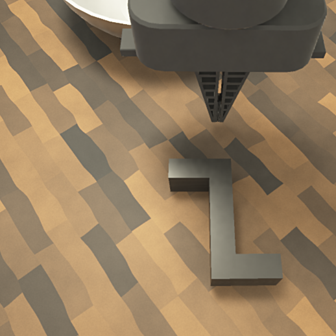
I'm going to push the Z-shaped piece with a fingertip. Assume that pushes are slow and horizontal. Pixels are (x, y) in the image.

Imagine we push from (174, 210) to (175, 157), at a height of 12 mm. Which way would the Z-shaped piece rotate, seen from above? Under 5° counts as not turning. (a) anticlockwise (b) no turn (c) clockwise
c
